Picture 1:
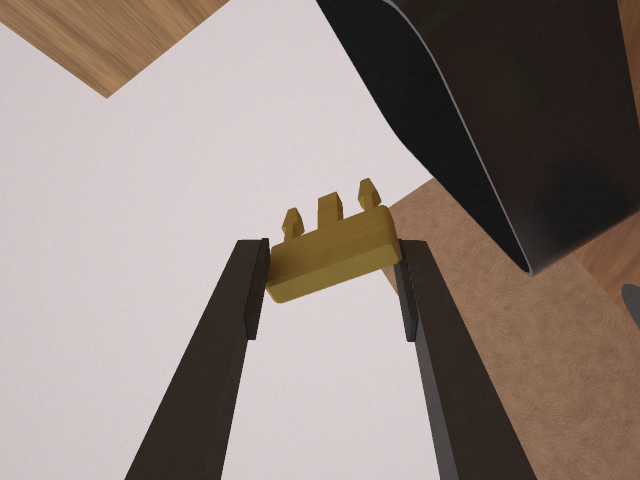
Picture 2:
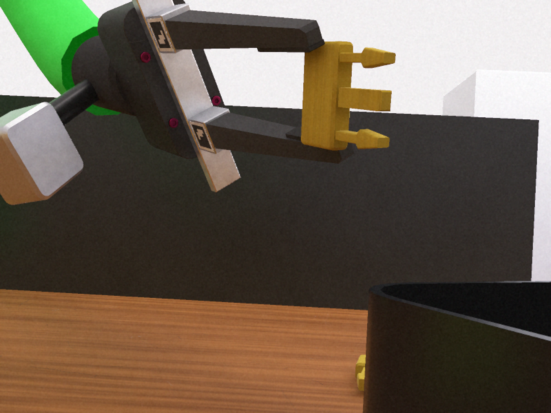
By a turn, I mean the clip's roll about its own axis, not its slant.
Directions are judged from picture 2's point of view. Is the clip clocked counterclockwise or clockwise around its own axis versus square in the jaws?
clockwise
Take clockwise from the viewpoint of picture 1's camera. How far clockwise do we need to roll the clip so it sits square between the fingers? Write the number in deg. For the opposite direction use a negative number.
24
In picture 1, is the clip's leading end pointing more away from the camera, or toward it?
away
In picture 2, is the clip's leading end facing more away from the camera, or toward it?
toward
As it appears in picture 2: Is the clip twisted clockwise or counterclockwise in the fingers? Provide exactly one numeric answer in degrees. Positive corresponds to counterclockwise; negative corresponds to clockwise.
-24
